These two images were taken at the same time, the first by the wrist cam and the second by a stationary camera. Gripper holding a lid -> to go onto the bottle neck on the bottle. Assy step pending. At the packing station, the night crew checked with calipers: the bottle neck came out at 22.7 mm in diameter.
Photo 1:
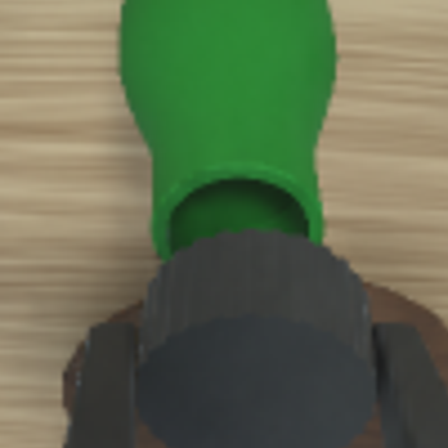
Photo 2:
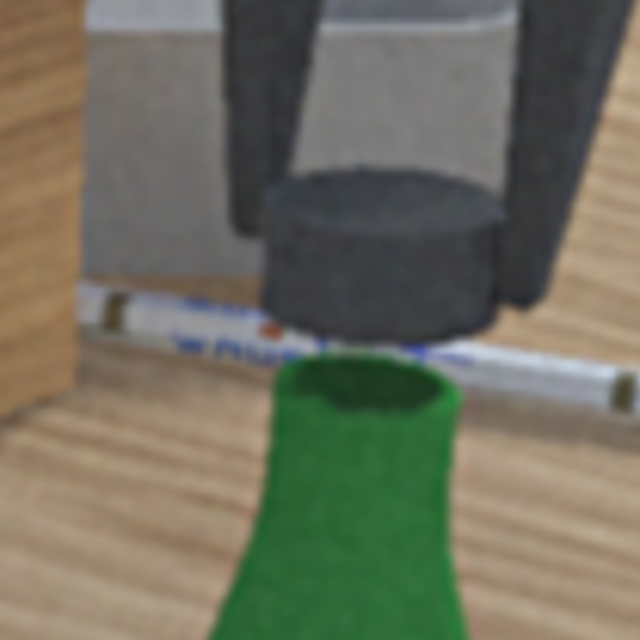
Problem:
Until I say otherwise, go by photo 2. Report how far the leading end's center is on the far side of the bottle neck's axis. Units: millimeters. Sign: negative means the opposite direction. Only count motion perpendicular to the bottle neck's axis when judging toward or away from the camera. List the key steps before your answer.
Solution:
Photo 2: leading end at (379, 312), bottle neck at (367, 382)
Photo 1: leading end at (256, 315), bottle neck at (238, 233)
Let g be the gap along the axis, d the offset away from photo 2's camera, and s the offset to the right in photo 2
s ≈ 0.7 mm
In photo 2 it looks 8.4 mm out along the axis: 0.94 g + 0.34 d = 8.4
In photo 1 it looks 10.3 mm out along the axis: 0.66 g - 0.73 d - 0.19 s = 10.3
Solving: g = 10.6 mm, d = -4.7 mm
Answer: -4.7
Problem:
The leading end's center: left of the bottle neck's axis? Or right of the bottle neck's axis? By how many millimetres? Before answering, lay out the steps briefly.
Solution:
Leading end at (379, 312), bottle neck at (367, 382)
Gap along the axis ≈ 10.7 mm
Pushed straight on, it lands at (371, 395)
Its miss has a component of 5.5 px right
Scale that way ≈ 8.38 px/mm
Offset = 5.5 / 8.38 = 0.7 mm
Answer: right, 0.7 mm
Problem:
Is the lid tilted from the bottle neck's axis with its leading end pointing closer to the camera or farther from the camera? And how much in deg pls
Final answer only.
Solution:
closer, 1°
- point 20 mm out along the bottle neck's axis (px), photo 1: (243, 347)
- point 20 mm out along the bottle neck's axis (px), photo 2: (382, 225)
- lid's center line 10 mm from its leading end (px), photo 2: (383, 232)
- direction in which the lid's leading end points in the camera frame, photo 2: [-0.03, 0.98, 0.22]
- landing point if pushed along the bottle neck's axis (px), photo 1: (253, 257)
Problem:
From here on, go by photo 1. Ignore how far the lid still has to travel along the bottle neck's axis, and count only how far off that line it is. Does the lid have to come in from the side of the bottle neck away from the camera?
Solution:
Yes
